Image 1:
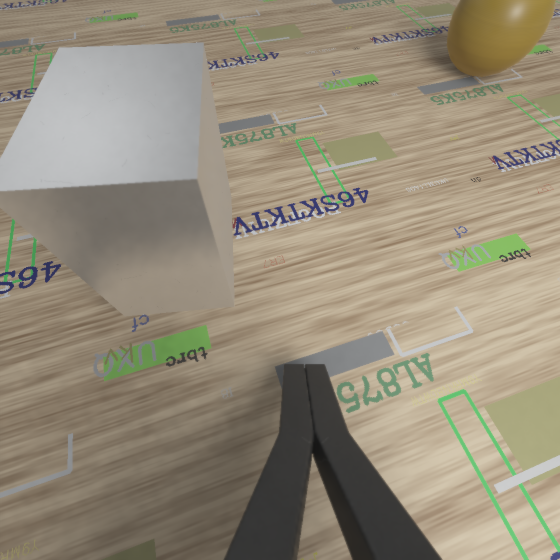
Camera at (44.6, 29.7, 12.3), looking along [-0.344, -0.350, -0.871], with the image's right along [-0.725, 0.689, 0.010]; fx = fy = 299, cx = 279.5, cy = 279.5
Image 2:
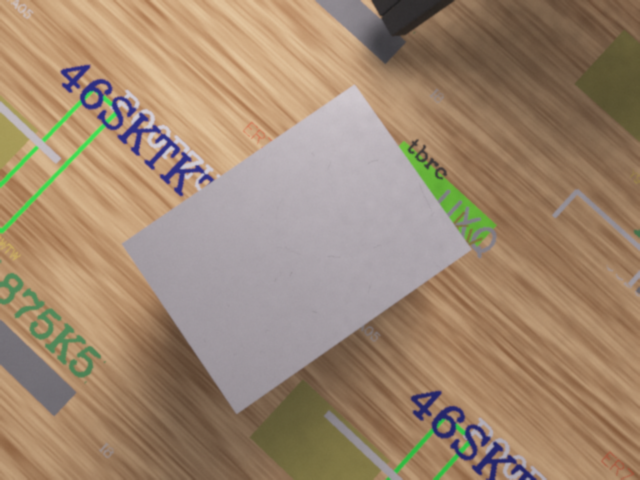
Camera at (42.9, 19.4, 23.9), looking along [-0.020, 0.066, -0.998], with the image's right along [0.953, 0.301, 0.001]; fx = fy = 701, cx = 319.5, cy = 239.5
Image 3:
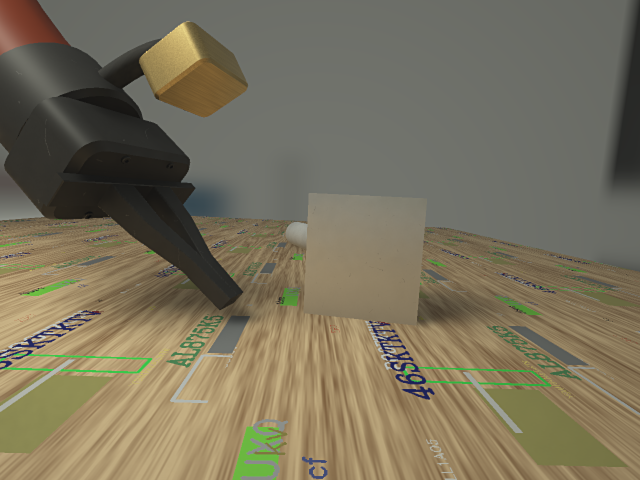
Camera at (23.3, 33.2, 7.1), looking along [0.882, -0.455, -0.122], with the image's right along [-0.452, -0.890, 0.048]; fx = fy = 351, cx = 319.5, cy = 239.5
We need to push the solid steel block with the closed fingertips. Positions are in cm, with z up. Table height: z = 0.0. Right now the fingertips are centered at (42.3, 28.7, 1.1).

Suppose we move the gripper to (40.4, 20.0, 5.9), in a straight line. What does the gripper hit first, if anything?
The solid steel block

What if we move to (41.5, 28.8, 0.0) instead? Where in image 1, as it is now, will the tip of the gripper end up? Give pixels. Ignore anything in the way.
(318, 367)
